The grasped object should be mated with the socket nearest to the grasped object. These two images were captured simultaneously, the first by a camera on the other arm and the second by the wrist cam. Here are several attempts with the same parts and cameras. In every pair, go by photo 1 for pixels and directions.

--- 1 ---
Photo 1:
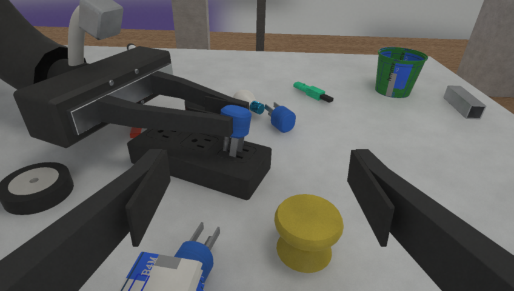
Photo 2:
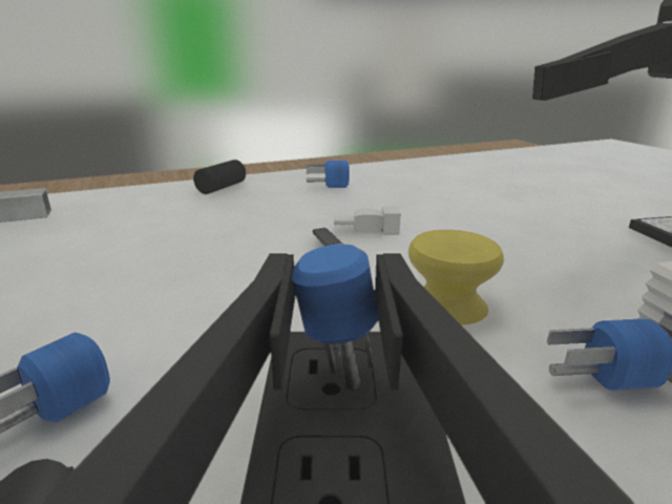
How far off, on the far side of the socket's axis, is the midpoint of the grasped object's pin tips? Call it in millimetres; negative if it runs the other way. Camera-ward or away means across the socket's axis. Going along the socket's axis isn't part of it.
-4.9
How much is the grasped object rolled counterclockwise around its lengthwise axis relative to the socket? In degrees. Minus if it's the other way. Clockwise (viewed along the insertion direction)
0
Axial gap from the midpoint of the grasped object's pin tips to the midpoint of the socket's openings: 3.0 mm

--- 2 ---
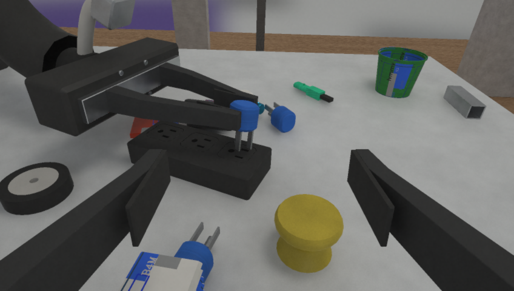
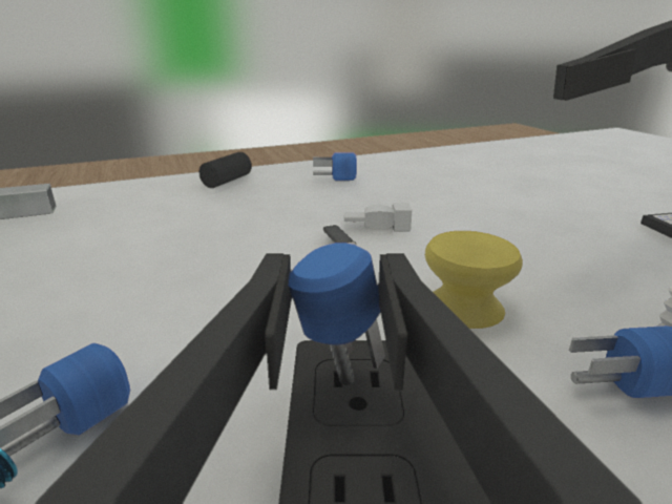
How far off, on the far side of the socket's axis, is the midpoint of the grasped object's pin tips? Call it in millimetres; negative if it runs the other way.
-1.2
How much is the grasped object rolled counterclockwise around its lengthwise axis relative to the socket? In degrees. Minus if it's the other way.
-31
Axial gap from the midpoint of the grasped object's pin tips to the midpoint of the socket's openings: 5.9 mm

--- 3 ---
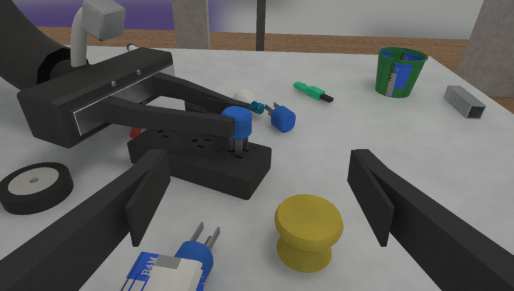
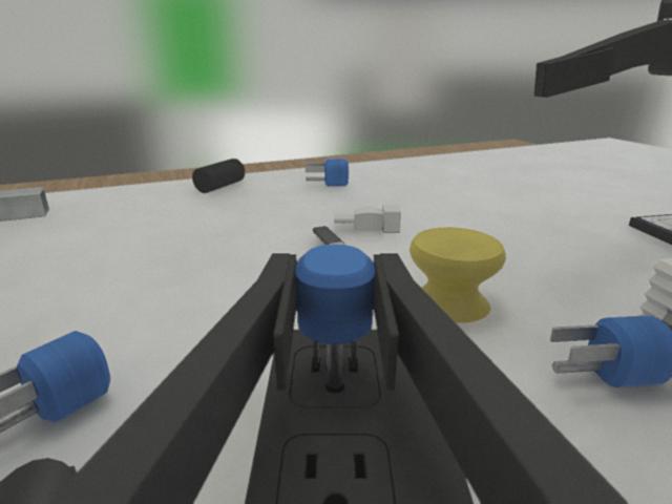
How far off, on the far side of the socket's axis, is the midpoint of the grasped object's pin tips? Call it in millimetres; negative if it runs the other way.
0.0
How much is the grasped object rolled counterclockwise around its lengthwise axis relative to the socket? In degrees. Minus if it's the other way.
0
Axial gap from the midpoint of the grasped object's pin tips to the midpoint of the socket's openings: 0.6 mm
